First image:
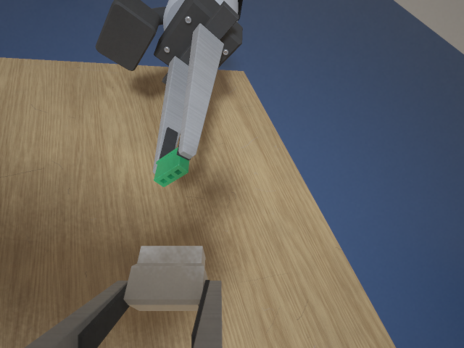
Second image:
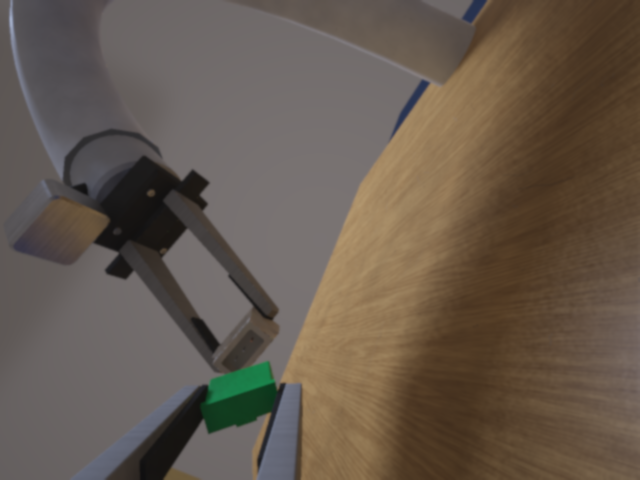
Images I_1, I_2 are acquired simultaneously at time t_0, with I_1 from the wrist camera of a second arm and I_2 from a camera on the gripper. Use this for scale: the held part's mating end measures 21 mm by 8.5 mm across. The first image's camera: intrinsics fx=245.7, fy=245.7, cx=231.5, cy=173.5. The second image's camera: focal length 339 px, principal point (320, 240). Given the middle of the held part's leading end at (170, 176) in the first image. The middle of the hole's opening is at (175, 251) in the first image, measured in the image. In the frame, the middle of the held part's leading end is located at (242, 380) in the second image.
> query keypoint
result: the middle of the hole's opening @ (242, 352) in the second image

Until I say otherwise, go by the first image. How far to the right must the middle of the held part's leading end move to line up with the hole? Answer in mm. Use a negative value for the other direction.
8
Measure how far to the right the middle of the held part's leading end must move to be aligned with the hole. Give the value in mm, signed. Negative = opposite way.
8
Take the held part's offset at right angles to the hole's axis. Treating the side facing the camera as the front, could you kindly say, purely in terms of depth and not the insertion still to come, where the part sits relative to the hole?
Behind it
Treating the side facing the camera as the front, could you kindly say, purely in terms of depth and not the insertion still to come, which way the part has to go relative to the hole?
Toward the front
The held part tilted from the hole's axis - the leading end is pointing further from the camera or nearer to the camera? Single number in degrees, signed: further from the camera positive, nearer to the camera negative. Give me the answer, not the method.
-7
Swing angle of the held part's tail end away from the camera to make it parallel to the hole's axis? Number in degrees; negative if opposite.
-7
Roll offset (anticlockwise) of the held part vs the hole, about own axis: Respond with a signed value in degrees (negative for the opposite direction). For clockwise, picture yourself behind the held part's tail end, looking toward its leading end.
-36
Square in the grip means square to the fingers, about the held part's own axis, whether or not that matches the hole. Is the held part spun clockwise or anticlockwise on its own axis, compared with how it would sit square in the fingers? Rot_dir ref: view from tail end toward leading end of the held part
anticlockwise
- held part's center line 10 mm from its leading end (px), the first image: (172, 165)
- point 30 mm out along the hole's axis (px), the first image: (182, 197)
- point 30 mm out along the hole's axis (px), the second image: (231, 380)
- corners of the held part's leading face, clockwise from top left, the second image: (209, 379), (269, 360), (275, 382), (215, 401)
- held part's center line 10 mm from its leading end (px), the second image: (242, 395)
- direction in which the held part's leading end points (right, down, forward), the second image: [-0.21, -0.07, 0.97]
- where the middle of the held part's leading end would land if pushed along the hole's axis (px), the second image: (256, 338)
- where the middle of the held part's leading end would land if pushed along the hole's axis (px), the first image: (156, 251)
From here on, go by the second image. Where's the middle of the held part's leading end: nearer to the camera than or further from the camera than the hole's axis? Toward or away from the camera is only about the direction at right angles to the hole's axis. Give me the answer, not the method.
nearer
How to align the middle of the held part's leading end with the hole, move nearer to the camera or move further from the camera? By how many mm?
8 mm further
